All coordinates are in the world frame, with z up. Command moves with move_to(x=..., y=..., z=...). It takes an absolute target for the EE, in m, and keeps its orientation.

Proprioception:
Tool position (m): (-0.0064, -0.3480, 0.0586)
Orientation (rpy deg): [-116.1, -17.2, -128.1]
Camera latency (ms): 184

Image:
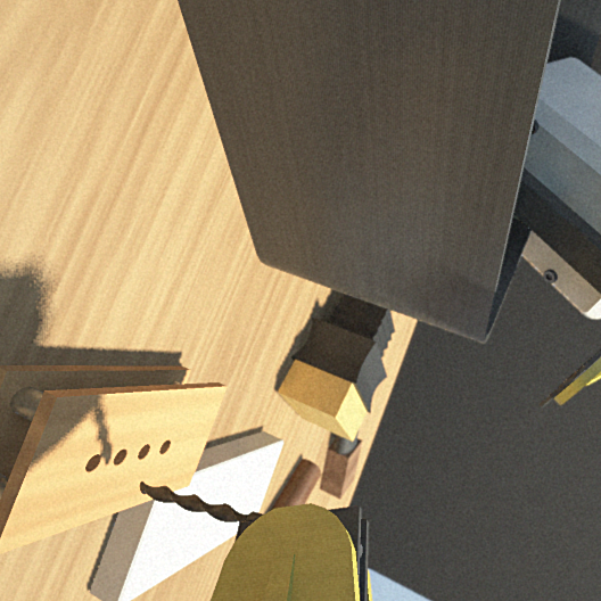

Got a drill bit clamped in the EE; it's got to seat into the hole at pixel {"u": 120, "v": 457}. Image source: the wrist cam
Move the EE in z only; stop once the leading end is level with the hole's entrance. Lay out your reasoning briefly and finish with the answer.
Now at (-0.0064, -0.3480, 0.0586)
Move by (0.0000, 0.0000, -0.0088)
x: -0.0064 + 0.0000 = -0.0064
y: -0.3480 + 0.0000 = -0.3480
z: 0.0586 - 0.0088 = 0.0498
Answer: move_to(x=-0.0064, y=-0.3480, z=0.0498)

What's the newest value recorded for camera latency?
184 ms

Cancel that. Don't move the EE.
move_to(x=-0.0064, y=-0.3480, z=0.0586)
